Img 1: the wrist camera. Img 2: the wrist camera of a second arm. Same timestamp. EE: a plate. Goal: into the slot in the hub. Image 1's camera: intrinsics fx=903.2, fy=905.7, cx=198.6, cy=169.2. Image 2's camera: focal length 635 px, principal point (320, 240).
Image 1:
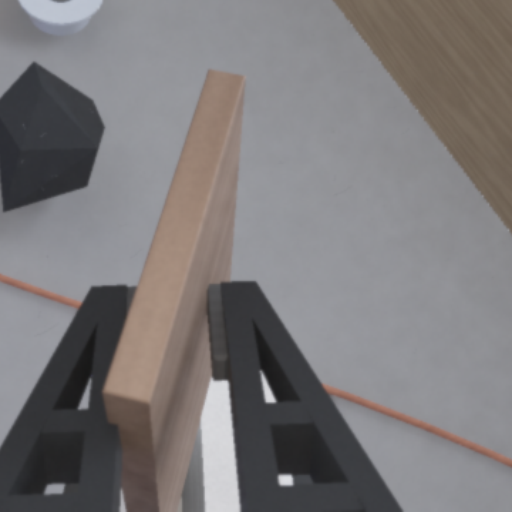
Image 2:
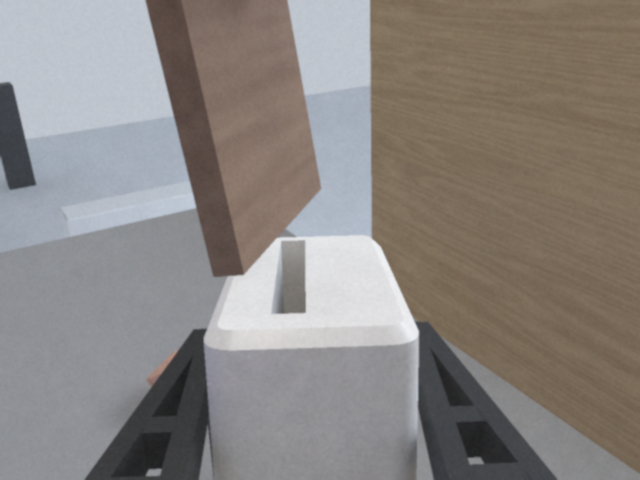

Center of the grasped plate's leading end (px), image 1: (184, 424)
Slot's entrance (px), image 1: (186, 418)
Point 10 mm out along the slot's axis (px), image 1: (195, 394)
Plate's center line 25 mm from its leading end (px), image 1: (184, 364)
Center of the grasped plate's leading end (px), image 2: (277, 225)
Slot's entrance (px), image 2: (291, 270)
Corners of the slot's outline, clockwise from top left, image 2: (280, 240), (305, 240), (305, 313), (270, 314)
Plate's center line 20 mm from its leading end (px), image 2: (253, 111)
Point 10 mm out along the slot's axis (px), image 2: (289, 218)
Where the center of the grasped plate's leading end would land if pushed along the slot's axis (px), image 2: (279, 279)
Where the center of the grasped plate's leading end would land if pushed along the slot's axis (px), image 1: (176, 447)
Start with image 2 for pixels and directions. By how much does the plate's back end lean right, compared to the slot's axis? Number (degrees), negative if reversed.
-9
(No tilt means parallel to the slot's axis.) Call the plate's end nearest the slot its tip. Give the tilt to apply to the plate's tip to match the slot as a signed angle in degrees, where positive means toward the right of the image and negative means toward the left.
-9°
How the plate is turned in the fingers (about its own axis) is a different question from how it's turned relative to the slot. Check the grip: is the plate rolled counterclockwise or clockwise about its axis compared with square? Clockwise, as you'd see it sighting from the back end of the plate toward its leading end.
Clockwise
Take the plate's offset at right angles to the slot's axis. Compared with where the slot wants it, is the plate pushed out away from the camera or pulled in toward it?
Pulled in
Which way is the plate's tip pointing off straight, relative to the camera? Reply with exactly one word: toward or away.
away
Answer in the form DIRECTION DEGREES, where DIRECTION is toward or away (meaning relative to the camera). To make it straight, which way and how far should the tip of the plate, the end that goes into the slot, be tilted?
toward 3
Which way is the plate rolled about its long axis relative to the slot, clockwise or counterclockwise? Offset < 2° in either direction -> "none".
Clockwise
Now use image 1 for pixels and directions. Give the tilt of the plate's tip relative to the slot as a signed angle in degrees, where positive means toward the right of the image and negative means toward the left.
+7°
